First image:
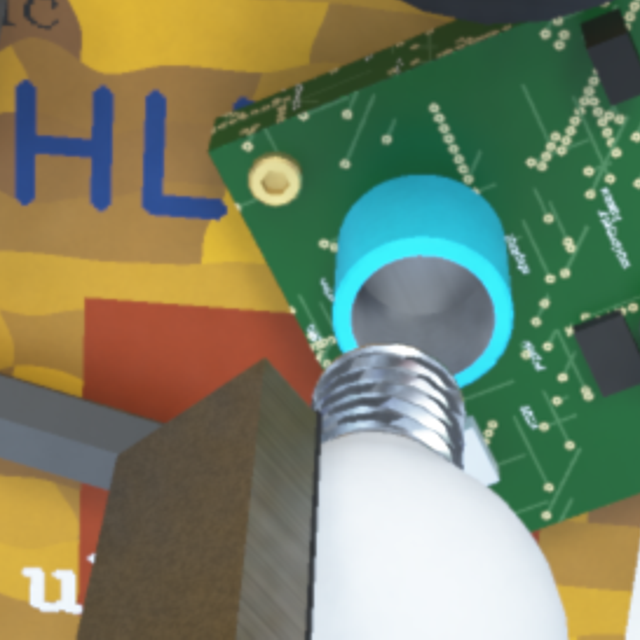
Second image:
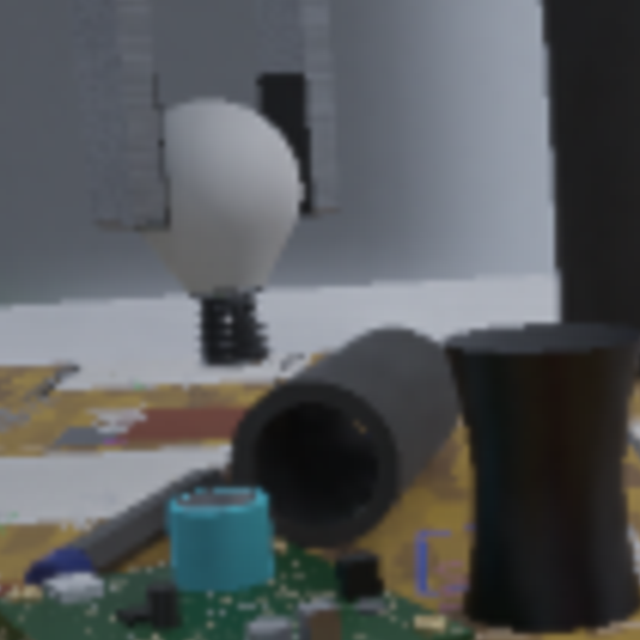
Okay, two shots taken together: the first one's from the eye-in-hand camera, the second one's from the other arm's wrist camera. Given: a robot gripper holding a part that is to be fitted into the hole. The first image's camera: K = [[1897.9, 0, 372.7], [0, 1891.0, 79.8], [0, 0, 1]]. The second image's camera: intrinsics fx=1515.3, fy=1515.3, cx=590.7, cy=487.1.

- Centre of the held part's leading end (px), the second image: [235, 365]
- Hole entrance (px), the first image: [422, 319]
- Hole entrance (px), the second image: [217, 499]
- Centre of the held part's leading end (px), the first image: [388, 405]
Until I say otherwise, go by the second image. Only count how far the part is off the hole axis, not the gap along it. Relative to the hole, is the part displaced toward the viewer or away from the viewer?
Away from the viewer
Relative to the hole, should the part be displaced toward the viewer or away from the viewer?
Toward the viewer
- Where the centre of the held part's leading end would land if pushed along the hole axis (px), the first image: [390, 273]
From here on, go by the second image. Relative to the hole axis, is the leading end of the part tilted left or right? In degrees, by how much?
2° right
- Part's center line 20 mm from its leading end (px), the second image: [222, 255]
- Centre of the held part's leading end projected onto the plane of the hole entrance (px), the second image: [246, 493]
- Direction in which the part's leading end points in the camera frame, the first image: [0.08, -0.42, 0.91]
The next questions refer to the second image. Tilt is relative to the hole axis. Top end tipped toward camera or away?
away
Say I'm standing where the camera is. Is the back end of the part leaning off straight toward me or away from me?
Away
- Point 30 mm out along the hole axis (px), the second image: [202, 338]
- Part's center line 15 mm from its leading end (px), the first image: [375, 510]
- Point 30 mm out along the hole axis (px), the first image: [425, 492]
